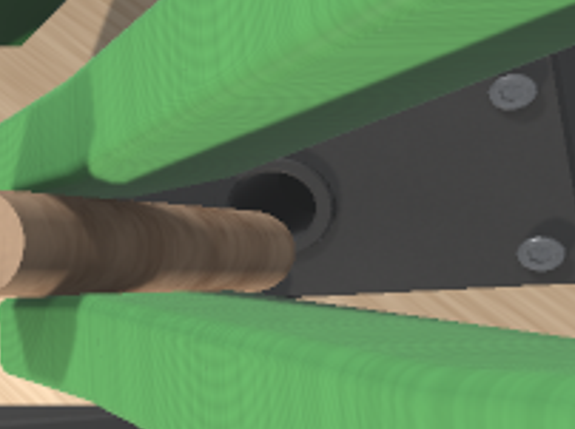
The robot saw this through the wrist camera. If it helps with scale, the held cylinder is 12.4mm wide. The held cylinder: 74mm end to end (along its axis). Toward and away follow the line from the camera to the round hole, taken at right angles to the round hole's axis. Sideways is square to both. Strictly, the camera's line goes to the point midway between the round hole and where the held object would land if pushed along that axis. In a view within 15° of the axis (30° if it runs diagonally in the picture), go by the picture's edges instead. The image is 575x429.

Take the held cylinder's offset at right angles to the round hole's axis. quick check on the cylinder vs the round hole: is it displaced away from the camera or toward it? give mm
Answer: toward the camera, 9 mm
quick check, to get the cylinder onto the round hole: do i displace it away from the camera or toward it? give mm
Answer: away from the camera, 9 mm
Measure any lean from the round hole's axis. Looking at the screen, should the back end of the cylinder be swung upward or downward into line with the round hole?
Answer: downward
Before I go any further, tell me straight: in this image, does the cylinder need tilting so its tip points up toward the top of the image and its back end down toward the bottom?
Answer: Yes
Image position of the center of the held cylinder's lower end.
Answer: [247, 251]
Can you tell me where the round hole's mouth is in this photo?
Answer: [271, 207]
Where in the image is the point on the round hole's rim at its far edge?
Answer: [238, 227]
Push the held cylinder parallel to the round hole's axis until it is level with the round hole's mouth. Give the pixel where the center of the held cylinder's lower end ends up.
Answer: [333, 197]
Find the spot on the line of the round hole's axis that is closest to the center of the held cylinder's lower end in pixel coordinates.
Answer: [179, 260]
